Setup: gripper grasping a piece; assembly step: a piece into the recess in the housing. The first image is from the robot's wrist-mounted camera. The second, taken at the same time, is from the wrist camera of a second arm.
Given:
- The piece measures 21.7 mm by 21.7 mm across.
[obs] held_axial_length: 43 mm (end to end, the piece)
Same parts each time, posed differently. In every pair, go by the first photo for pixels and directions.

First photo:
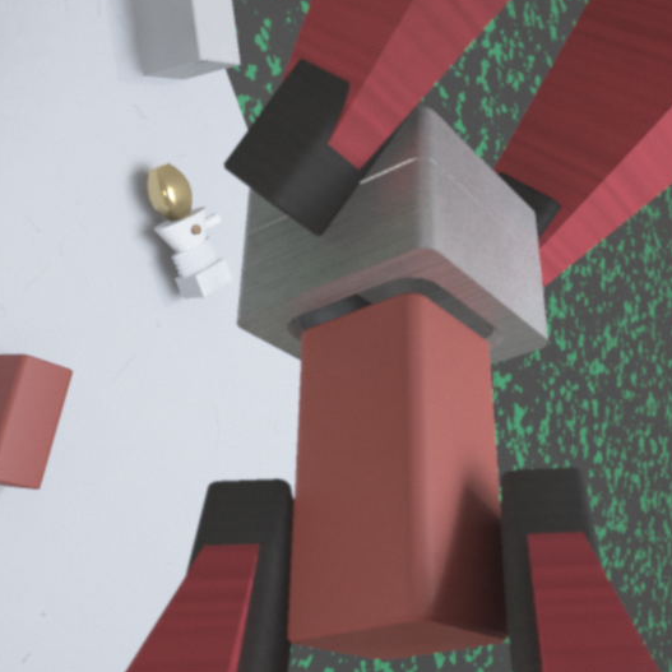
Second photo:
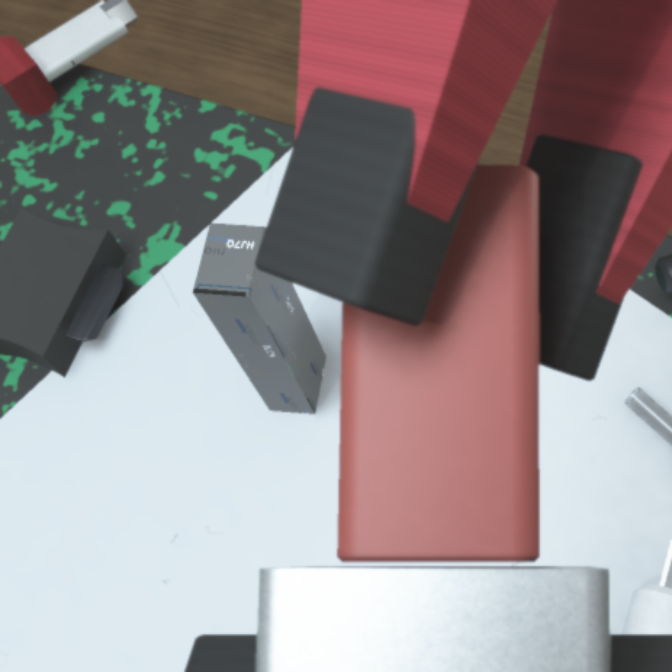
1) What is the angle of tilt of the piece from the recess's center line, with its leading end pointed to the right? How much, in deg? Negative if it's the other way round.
0

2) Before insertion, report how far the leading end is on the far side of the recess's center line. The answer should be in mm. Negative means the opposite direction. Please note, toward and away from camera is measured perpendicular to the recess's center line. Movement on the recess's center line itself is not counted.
0.2

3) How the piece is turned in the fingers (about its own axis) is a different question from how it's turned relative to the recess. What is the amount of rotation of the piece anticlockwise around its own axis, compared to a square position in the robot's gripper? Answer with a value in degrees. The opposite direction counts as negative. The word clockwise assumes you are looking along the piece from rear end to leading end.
32

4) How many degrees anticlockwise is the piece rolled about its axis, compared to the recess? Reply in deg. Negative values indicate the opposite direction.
0
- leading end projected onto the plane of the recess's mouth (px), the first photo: (396, 334)
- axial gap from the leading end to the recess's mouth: 0.6 mm

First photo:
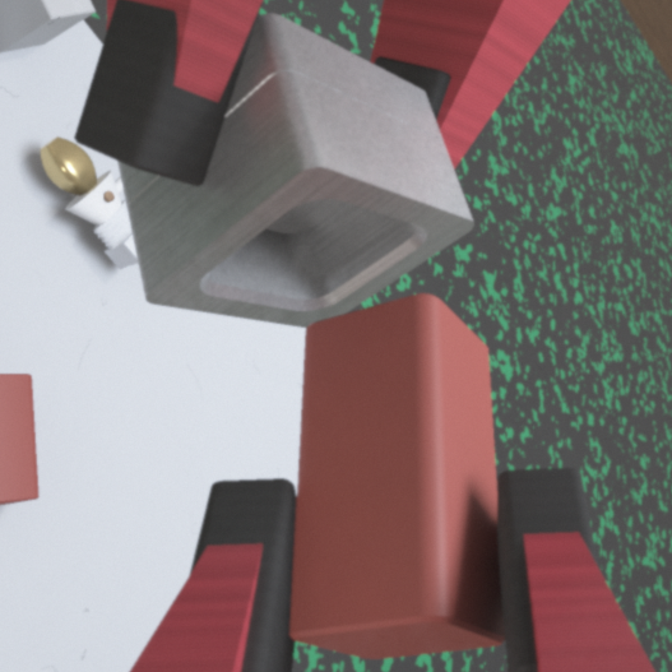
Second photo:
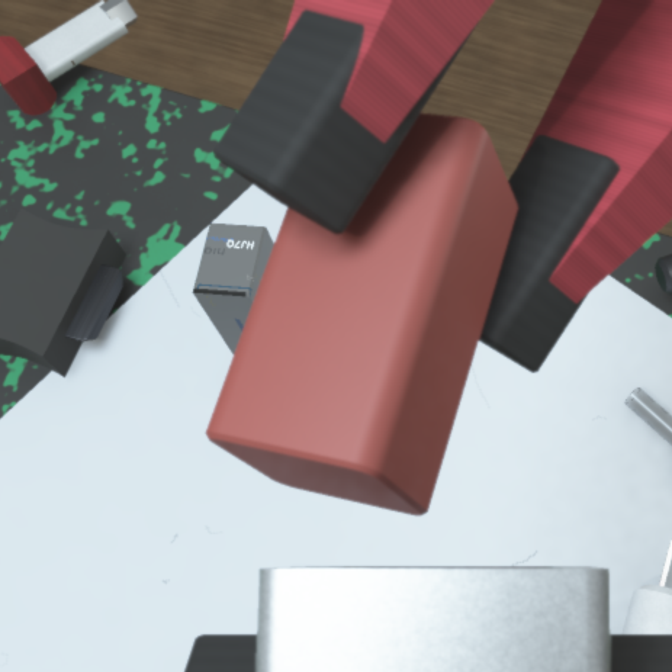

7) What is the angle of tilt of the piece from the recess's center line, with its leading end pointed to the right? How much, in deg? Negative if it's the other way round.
15

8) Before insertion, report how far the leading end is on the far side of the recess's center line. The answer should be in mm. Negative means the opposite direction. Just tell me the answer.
12.1

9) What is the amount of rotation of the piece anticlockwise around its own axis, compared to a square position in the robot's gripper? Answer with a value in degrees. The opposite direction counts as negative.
24

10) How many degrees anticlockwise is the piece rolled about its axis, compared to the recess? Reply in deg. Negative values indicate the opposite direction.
-14
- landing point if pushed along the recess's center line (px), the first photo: (380, 279)
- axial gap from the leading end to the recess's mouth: 10.1 mm

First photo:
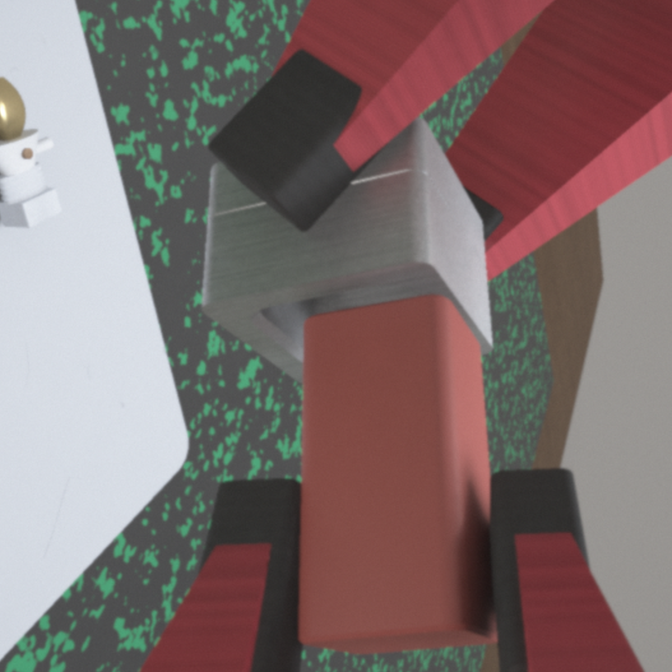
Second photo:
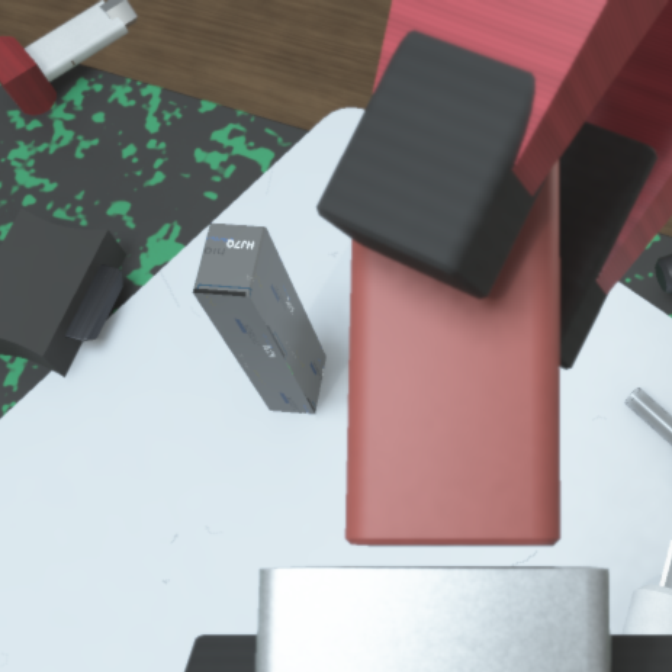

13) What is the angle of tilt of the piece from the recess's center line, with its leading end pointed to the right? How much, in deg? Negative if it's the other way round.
0

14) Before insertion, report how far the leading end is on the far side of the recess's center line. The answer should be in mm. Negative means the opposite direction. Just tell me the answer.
-4.4

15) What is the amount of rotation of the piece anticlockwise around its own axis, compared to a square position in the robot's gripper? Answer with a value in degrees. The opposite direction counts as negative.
15

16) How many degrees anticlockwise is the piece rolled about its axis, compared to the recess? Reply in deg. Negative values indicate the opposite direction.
-2
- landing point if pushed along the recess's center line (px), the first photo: (394, 318)
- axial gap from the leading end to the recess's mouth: 2.3 mm

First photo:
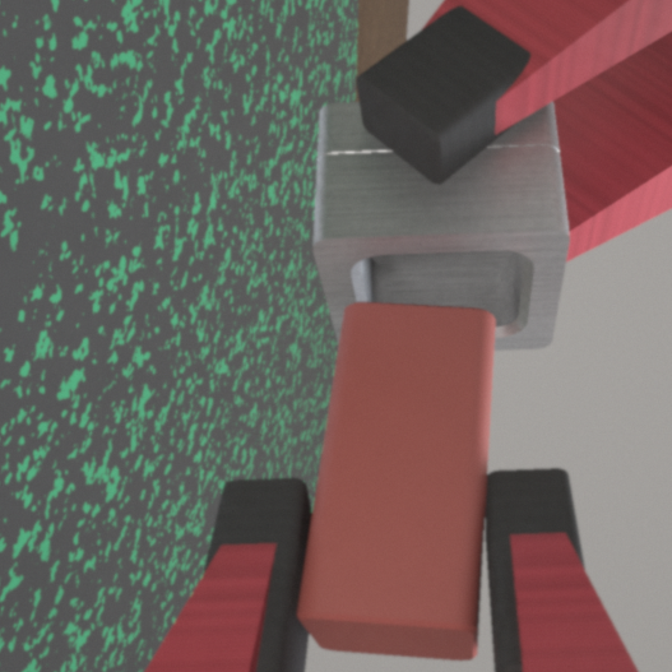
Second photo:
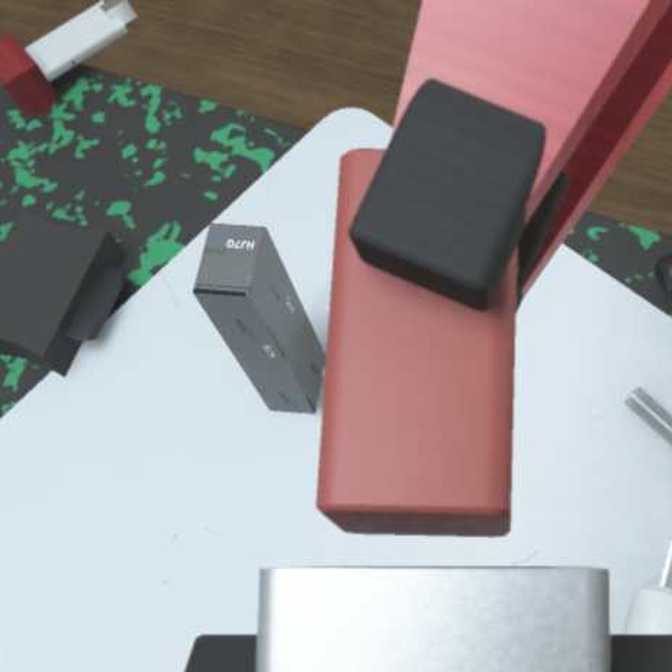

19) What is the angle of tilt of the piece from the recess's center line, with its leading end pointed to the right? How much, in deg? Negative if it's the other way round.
6

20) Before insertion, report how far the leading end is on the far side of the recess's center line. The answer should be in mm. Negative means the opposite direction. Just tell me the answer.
3.3

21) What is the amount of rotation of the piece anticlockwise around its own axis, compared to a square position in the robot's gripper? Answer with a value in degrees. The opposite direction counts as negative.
0

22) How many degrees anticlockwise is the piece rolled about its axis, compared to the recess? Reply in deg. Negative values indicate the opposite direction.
0
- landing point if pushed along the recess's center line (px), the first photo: (421, 311)
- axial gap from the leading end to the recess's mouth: 4.9 mm

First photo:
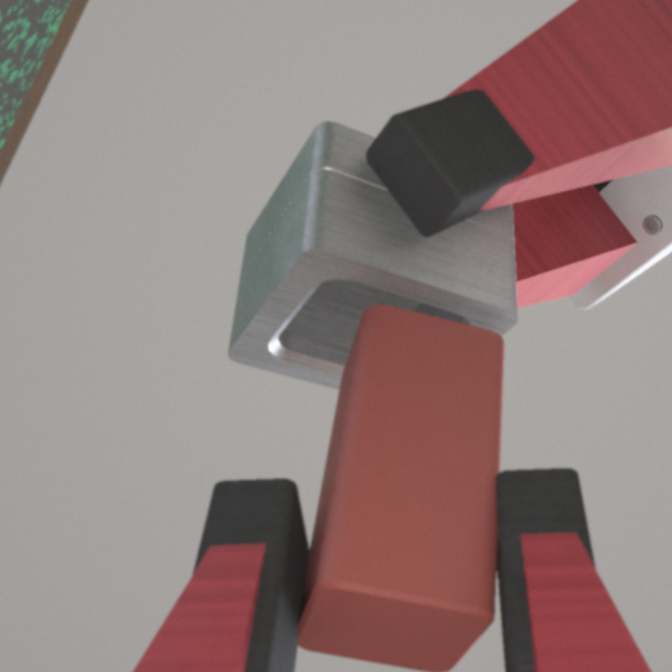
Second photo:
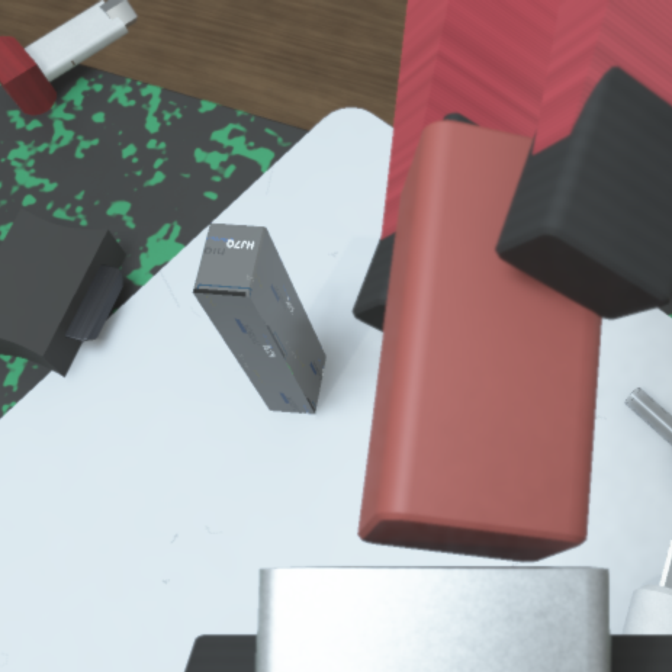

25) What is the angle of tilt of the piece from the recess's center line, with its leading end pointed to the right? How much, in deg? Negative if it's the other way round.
4

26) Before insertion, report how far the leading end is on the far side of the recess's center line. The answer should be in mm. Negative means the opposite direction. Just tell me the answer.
0.9

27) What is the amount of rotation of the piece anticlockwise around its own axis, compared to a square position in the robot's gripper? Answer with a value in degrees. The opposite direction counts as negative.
-18

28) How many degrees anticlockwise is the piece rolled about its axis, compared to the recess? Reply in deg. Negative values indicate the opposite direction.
14
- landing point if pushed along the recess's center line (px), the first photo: (420, 343)
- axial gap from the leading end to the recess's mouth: 2.6 mm
